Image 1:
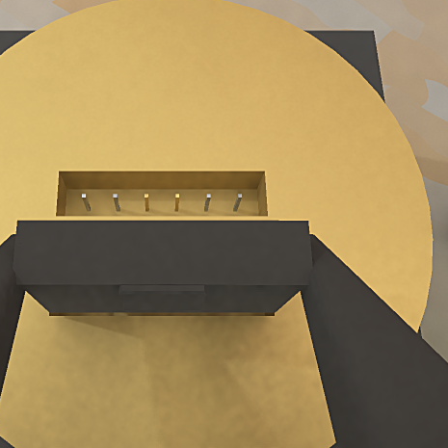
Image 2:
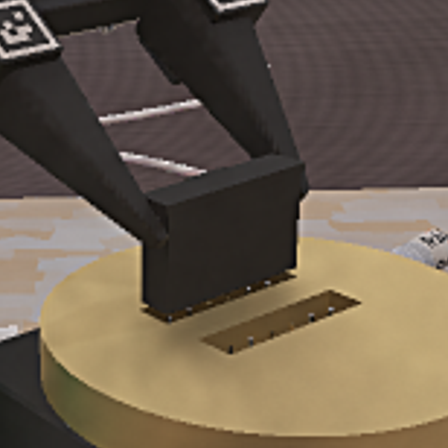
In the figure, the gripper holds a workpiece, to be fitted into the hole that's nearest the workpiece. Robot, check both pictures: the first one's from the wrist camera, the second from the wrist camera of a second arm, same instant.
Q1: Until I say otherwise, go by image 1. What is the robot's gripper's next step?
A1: It's lined up and straight, so push it straight in.
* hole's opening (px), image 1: x=161, y=290
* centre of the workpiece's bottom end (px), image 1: x=162, y=288
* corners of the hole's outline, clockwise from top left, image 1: x=52, y=264, x=271, y=264, x=274, y=316, x=48, y=316
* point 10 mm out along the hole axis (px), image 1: x=161, y=278
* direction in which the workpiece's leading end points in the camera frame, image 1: [0.00, 0.38, 0.93]
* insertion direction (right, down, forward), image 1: [0.00, 0.38, 0.93]
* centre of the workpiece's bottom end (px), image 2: x=219, y=285
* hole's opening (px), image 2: x=219, y=293
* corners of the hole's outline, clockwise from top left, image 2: x=138, y=310, x=267, y=264, x=297, y=276, x=167, y=324
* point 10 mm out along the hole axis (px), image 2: x=221, y=251
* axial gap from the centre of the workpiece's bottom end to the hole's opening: 0.18 cm
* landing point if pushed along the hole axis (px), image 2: x=219, y=293
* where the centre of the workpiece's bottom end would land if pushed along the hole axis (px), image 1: x=162, y=290
